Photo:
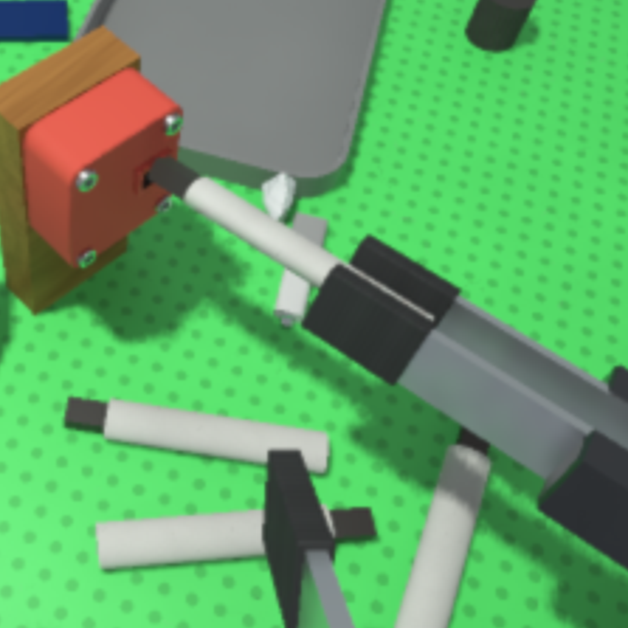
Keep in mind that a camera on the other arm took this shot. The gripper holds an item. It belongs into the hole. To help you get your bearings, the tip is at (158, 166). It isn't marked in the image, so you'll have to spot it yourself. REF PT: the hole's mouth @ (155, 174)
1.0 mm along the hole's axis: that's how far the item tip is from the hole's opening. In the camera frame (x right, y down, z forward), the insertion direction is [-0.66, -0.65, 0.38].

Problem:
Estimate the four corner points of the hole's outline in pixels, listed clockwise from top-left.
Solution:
(143, 174), (169, 157), (167, 174), (141, 191)
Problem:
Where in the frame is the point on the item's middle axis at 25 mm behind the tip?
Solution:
(226, 209)
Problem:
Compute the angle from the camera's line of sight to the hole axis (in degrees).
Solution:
64
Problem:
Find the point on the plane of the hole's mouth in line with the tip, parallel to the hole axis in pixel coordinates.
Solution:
(155, 164)
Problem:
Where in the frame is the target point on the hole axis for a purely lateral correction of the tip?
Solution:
(157, 176)
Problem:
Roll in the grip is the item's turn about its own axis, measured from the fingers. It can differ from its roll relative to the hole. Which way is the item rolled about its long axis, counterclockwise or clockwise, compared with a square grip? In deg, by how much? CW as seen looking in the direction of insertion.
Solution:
Unclear from this view: probably between 20 deg clockwise and 22 deg counterclockwise. A closer look or another angle would help.
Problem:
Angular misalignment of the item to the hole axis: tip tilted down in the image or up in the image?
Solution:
Down
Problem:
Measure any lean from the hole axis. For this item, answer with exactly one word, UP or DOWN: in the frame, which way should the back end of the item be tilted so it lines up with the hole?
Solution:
DOWN
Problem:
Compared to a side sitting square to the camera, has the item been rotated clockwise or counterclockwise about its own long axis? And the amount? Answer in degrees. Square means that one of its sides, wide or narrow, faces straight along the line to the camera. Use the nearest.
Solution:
Unclear from this view: probably between 2 deg clockwise and 40 deg counterclockwise. A closer look or another angle would help.
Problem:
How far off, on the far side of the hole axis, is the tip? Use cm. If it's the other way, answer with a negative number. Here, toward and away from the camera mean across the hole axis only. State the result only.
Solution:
-0.42
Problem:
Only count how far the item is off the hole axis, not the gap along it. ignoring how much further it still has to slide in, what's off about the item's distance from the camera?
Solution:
it's too close
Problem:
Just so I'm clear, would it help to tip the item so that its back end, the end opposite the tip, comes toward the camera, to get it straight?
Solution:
Yes
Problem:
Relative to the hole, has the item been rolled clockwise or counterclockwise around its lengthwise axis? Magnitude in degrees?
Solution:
Unclear from this view: somewhere between 40 deg clockwise and 2 deg counterclockwise. A closer look or another angle would help.
